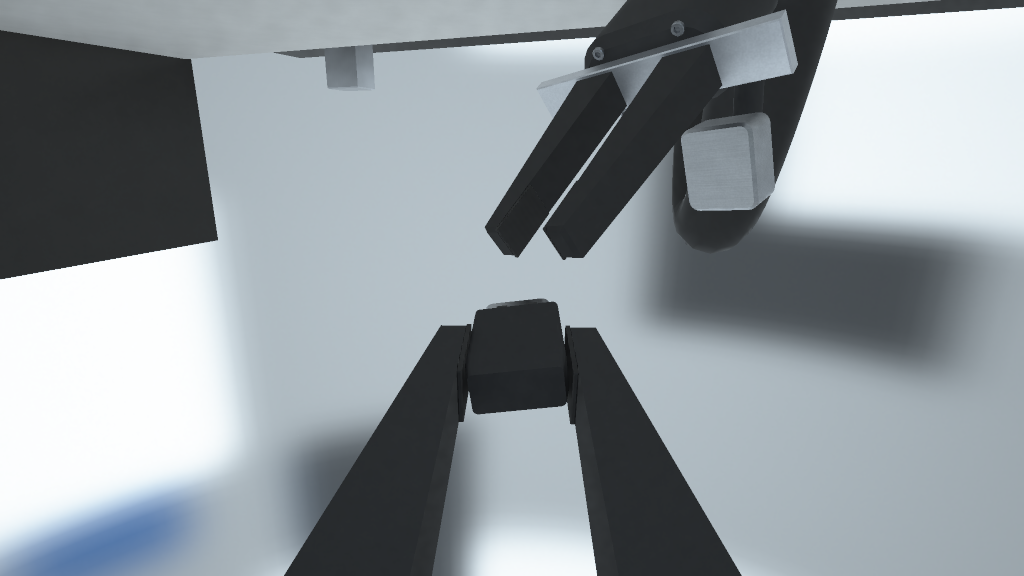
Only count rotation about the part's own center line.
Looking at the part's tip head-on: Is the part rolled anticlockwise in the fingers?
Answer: No
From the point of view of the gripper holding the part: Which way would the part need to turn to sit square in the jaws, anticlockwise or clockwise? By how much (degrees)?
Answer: Clockwise, 8 deg
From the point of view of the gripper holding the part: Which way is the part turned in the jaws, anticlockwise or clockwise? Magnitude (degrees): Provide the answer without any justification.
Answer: Anticlockwise, 8 deg
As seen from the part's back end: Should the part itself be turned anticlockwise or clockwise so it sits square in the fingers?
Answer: Clockwise
